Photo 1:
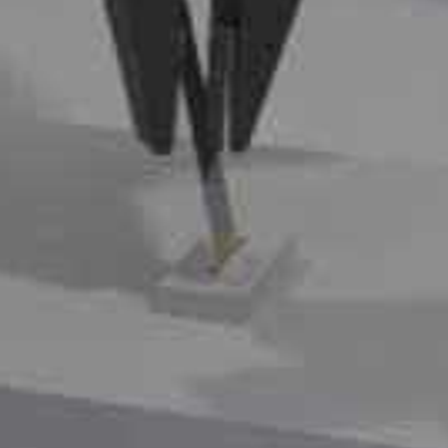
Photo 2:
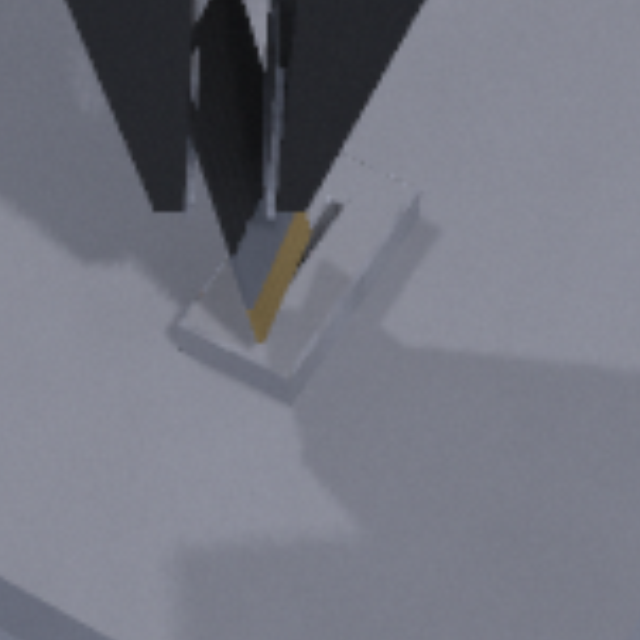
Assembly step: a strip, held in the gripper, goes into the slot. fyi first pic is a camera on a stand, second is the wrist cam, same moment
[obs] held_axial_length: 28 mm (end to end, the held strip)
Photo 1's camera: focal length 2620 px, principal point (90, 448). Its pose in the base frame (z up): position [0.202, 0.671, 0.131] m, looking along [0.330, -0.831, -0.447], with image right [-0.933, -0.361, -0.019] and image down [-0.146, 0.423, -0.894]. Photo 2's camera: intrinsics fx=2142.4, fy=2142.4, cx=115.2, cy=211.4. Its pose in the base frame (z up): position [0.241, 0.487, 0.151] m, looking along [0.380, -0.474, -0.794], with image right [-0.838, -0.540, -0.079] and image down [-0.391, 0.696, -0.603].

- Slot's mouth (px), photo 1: (228, 253)
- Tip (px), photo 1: (227, 251)
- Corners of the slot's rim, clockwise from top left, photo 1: (240, 235), (248, 236), (216, 273), (207, 272)
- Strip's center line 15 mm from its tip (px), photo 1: (201, 125)
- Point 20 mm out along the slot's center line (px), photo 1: (229, 88)
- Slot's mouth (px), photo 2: (301, 252)
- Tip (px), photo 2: (285, 286)
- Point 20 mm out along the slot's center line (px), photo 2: (298, 87)
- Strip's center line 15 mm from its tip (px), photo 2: (243, 152)
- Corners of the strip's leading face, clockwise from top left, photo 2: (306, 231), (311, 232), (263, 344), (257, 343)
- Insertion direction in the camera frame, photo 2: [0.08, 0.60, 0.79]
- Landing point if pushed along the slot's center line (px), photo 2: (285, 305)
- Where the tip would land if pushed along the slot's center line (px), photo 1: (227, 271)

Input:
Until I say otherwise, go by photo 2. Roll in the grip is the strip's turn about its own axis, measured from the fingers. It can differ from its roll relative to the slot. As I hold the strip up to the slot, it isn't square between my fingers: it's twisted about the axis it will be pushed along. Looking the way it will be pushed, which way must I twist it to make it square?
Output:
Counterclockwise

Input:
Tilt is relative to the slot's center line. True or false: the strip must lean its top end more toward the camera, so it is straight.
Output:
True

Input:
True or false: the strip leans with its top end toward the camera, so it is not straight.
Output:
False

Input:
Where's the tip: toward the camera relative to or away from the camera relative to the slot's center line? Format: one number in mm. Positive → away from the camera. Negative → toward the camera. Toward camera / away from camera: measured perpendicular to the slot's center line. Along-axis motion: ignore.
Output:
-5.0

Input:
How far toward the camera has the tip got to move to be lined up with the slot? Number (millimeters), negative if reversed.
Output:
-5.0

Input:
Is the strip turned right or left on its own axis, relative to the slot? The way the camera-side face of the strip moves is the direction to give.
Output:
Right

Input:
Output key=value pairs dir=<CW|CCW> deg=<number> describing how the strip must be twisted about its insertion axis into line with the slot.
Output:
dir=CW deg=11

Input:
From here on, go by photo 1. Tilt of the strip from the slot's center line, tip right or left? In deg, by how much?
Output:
Right, 11 deg

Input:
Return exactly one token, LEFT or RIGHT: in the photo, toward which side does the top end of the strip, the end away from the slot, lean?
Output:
LEFT
